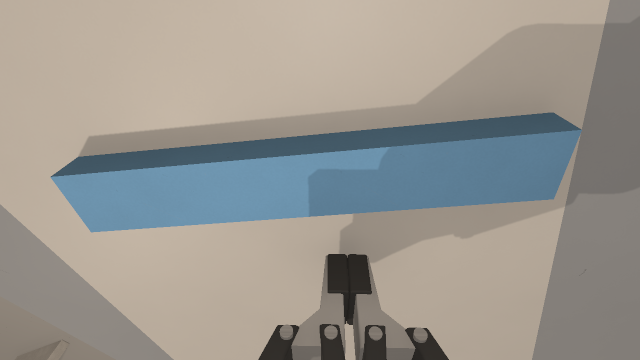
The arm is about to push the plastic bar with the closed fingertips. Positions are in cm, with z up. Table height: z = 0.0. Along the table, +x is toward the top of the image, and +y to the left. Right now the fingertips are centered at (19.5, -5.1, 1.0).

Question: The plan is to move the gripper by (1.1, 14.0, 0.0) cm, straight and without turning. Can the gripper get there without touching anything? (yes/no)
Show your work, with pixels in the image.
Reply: Path of the gripper's tip: (345, 271) to (35, 249)
Height above the table: 1.0 cm to 1.0 cm
Nothing is in the way.
Answer: yes
